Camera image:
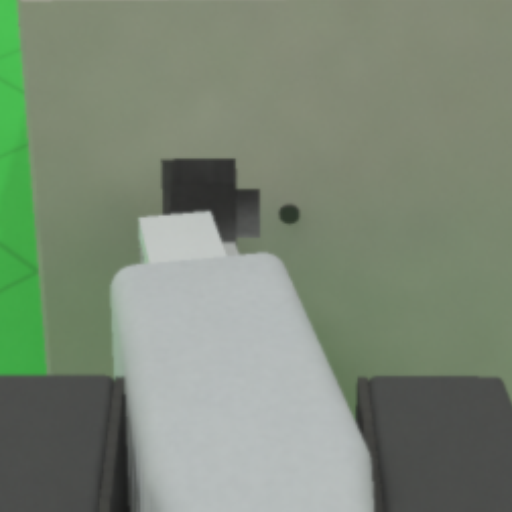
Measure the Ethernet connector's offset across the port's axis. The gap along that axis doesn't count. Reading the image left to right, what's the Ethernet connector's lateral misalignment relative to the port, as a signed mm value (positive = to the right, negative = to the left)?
-1.9 mm

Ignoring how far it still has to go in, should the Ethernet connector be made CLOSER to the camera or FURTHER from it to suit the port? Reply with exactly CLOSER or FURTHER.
CLOSER

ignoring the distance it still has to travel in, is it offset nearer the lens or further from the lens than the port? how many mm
further from the lens, 3.1 mm

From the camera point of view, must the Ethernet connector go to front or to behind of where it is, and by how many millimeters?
To front, 3.1 mm

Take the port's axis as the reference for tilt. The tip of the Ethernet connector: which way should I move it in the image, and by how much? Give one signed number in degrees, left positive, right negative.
-10°

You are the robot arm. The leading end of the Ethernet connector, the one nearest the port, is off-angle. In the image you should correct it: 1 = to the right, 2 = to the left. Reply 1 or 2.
1

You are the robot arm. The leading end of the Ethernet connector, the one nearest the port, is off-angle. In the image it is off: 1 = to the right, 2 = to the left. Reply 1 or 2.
2

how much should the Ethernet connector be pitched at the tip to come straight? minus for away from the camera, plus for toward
+9°
